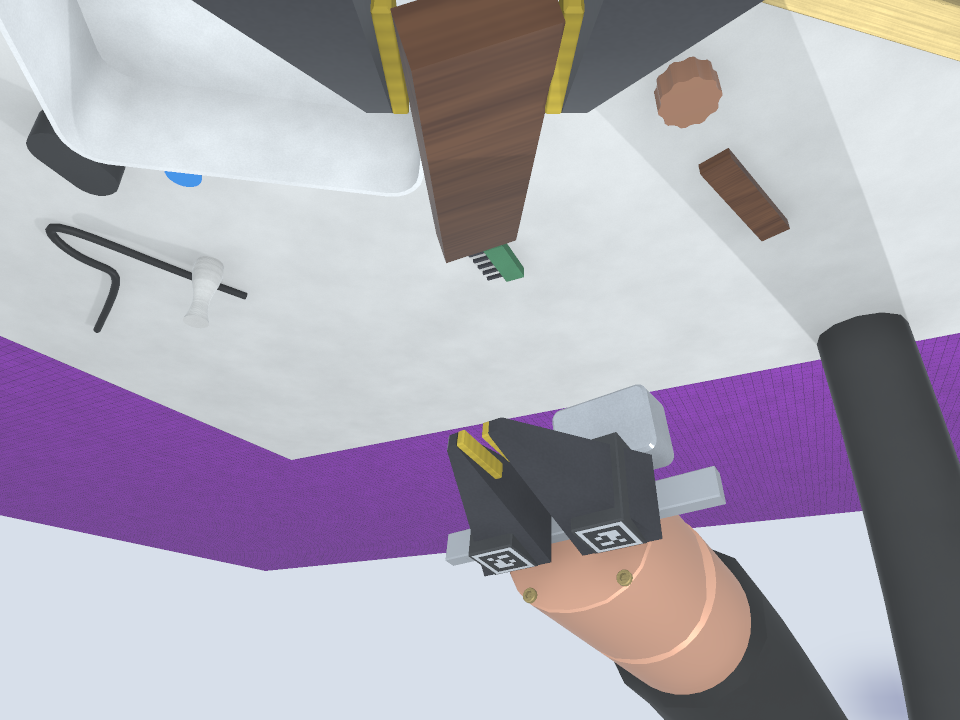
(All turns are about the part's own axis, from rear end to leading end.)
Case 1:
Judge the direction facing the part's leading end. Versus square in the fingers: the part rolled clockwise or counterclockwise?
clockwise
